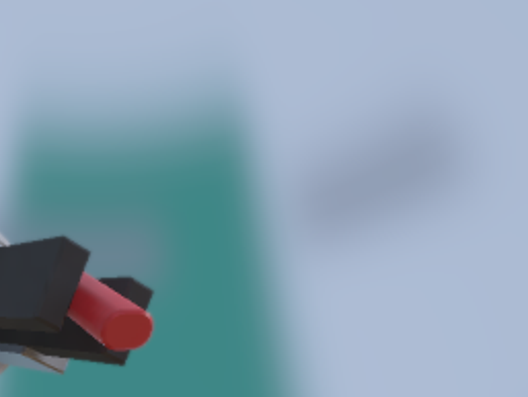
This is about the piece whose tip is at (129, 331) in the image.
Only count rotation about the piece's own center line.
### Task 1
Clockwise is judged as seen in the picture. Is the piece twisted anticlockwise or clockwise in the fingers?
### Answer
anticlockwise
